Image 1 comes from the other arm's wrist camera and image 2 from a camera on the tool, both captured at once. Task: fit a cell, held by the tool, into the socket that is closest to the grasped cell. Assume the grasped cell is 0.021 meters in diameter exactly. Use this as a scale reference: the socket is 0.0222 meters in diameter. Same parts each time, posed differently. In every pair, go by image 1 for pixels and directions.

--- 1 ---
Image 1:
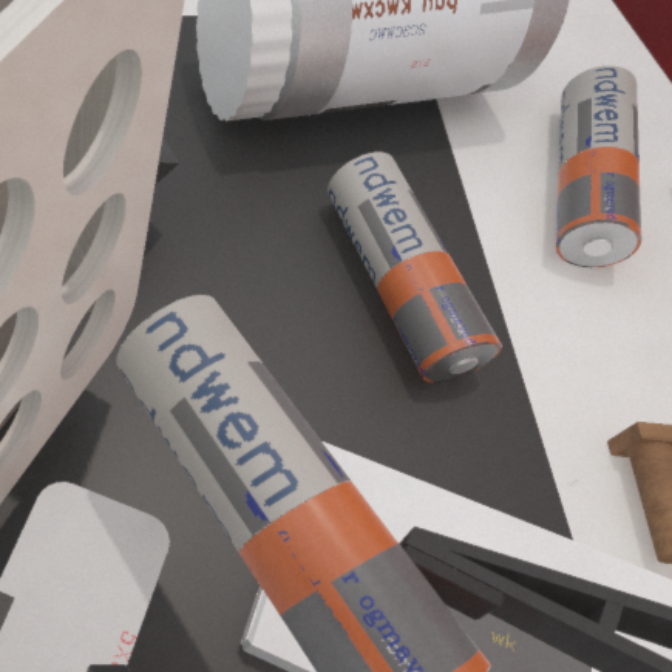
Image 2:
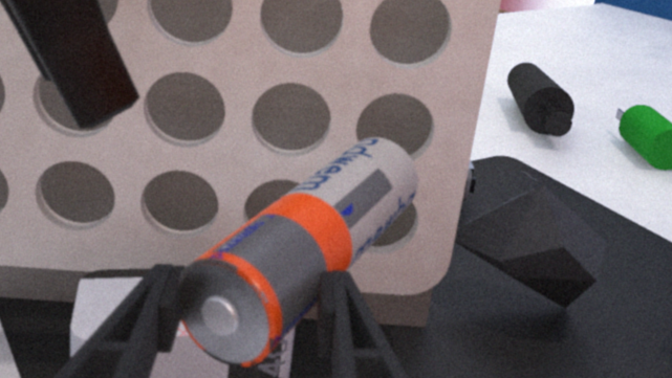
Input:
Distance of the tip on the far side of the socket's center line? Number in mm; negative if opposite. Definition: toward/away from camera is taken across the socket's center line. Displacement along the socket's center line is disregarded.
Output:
2
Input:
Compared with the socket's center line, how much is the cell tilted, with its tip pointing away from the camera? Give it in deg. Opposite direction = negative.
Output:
17

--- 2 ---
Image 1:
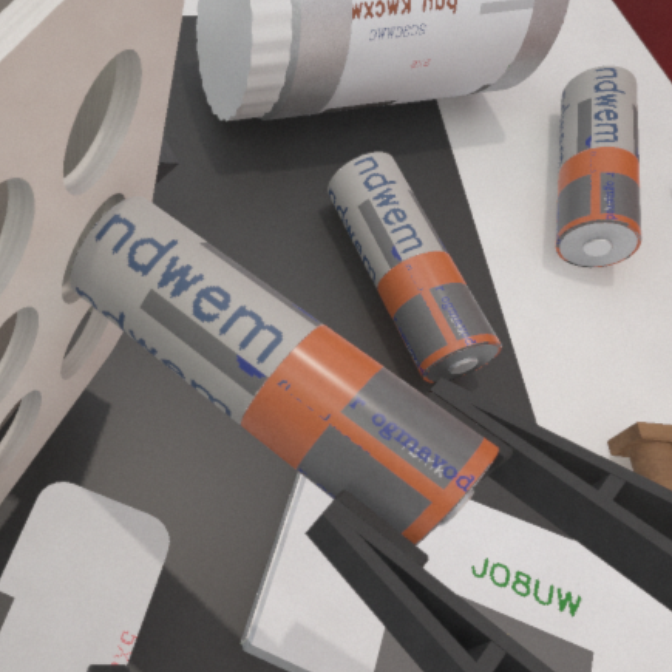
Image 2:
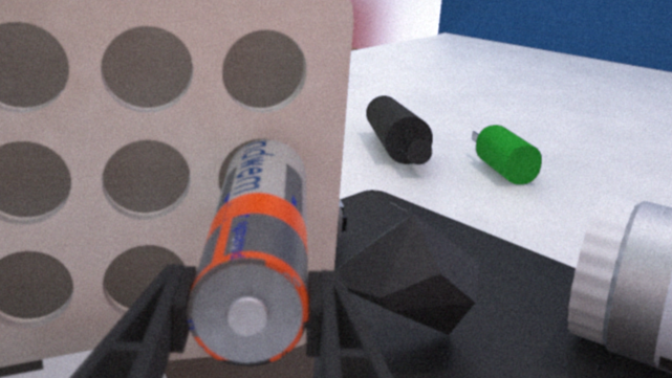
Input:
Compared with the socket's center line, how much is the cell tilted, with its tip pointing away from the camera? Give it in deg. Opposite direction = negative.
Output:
8

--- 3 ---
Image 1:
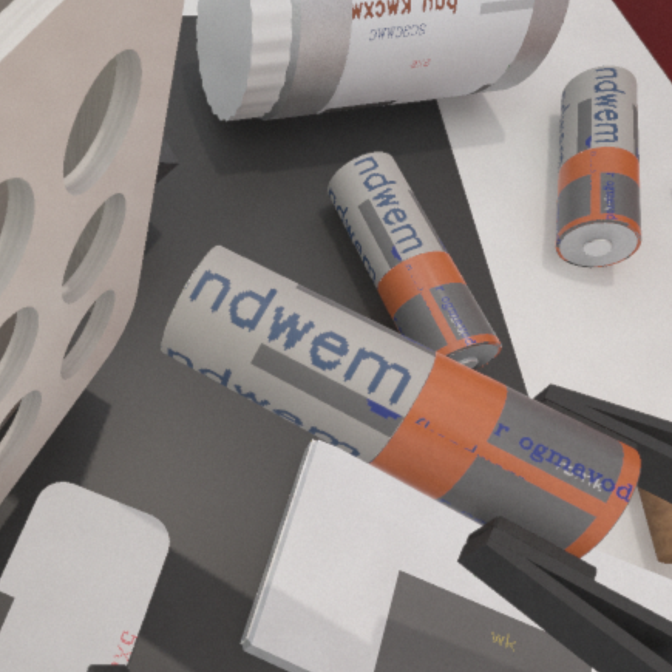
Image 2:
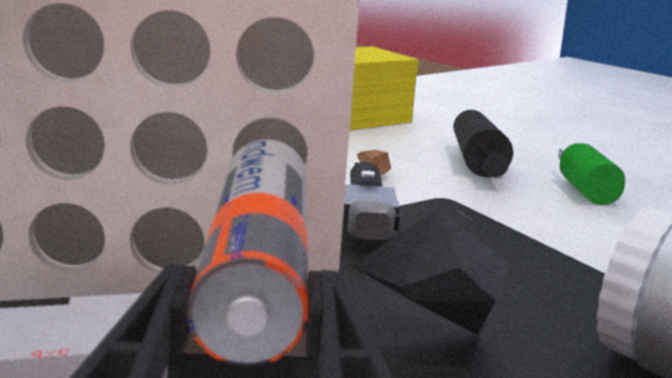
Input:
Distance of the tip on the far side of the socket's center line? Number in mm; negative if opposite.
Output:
0
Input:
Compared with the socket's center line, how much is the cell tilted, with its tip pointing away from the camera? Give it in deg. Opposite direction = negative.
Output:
0

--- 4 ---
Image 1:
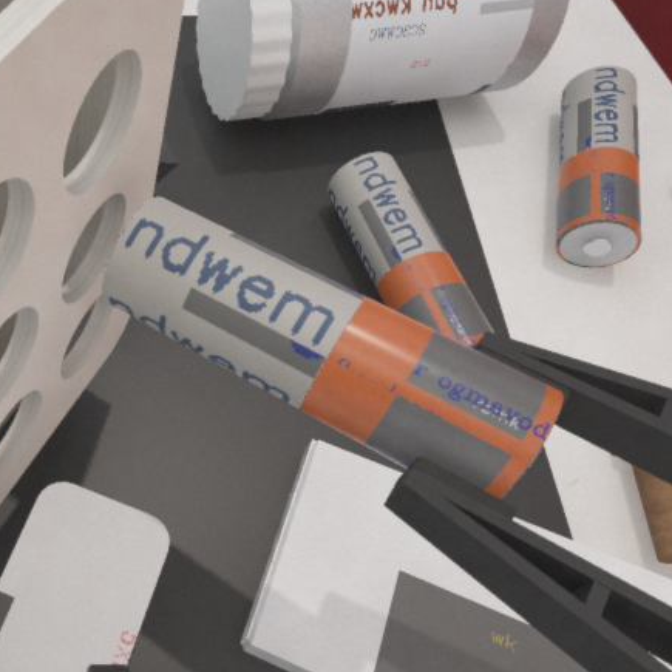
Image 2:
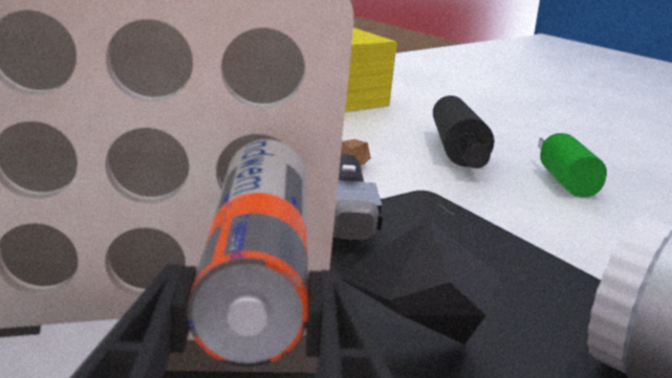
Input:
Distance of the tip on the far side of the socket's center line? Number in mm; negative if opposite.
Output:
1
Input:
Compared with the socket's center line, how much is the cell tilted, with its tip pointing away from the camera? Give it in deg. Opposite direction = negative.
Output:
4
